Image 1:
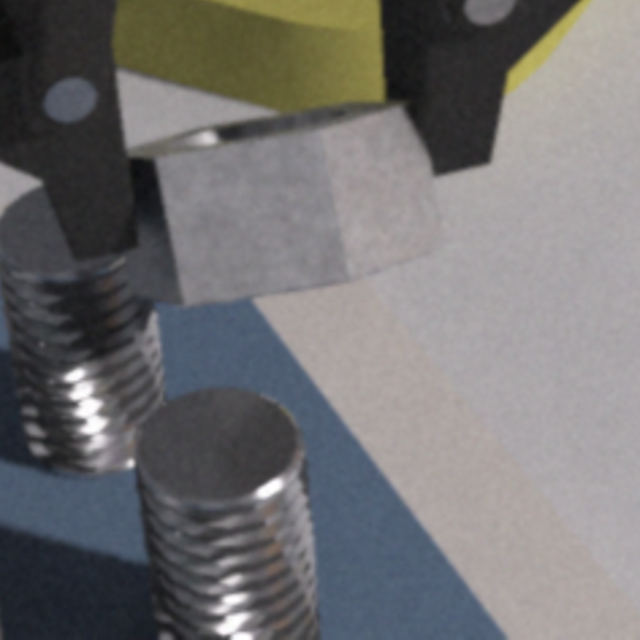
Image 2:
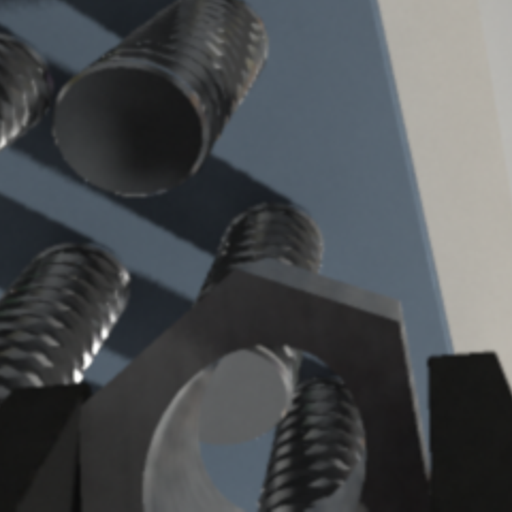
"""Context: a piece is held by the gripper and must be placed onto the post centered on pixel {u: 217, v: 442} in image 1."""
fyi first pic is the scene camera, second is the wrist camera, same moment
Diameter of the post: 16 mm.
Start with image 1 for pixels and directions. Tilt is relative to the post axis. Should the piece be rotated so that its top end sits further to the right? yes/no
yes
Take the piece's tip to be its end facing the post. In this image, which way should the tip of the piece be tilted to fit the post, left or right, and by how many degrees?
Left, 5 degrees
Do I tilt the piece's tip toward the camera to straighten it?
No.
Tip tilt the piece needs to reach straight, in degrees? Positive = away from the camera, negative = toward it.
+34°
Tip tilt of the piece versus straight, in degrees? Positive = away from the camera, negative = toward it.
-34°
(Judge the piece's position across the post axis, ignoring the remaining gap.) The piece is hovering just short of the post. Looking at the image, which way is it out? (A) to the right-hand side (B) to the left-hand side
A
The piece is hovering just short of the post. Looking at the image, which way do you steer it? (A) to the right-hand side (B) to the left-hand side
B
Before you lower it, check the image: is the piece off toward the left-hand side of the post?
No
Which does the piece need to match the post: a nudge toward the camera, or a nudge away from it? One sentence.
It needs a nudge toward the camera.
